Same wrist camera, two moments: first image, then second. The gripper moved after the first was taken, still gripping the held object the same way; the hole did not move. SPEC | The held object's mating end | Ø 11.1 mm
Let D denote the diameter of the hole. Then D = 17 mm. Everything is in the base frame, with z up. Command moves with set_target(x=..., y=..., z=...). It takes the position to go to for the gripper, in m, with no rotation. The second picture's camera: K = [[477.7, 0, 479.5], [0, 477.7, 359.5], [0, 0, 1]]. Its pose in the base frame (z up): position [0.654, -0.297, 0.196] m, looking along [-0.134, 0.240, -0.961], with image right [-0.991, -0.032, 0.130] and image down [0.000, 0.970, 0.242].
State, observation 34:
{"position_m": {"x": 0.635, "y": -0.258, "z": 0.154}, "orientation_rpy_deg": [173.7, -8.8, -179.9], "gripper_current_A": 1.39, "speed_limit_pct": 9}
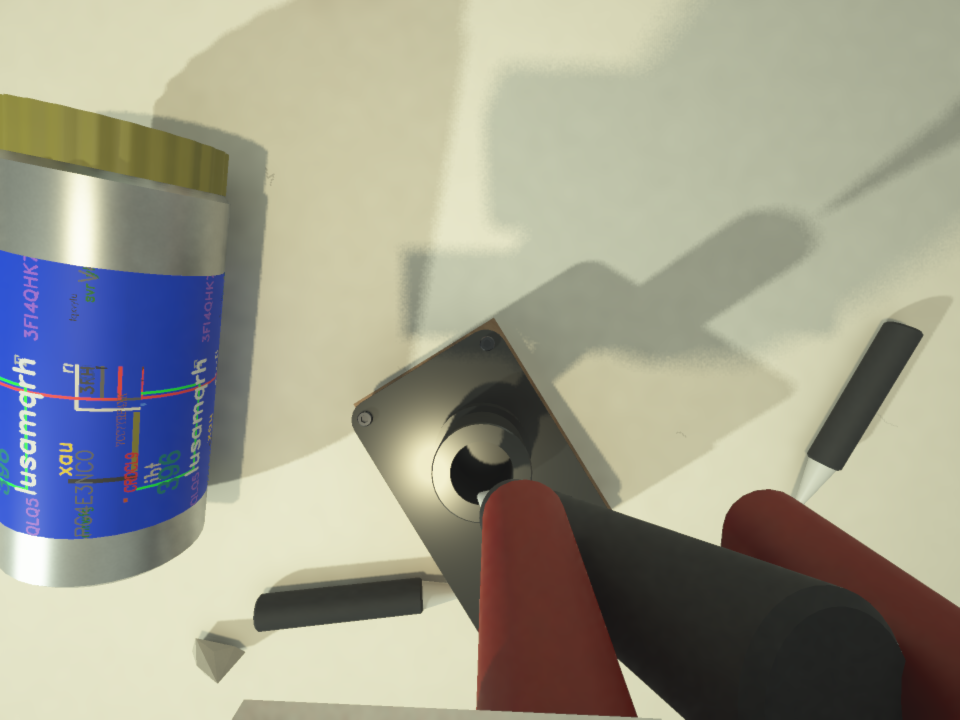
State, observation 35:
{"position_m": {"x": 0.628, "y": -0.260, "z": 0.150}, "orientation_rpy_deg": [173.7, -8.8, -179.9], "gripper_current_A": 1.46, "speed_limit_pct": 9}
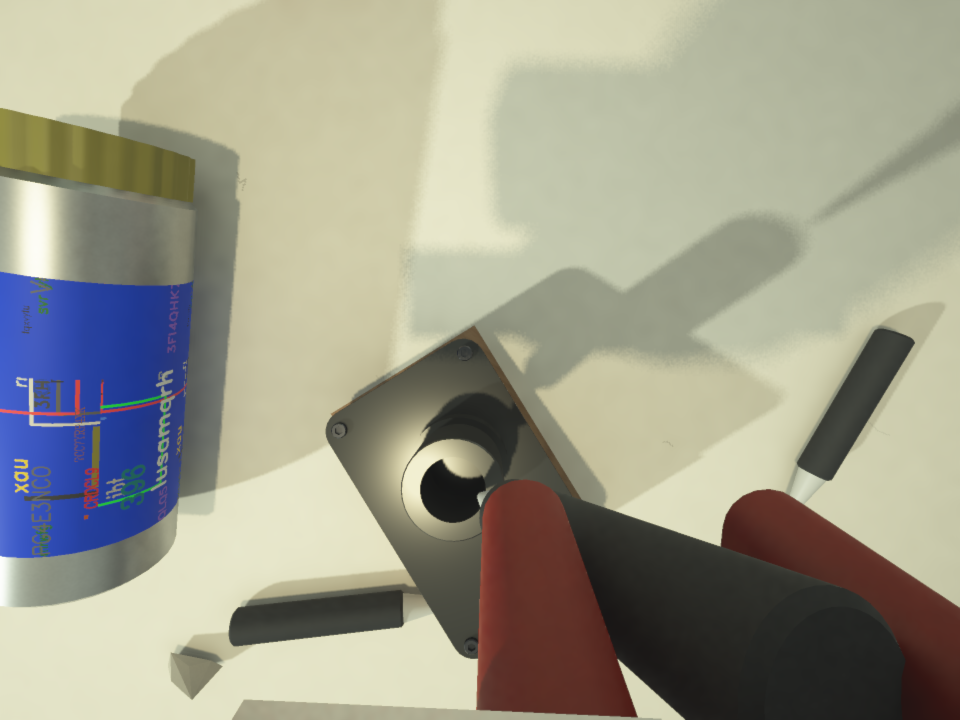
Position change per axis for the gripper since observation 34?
{"x": -0.007, "y": -0.002, "z": -0.004}
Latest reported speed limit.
9%
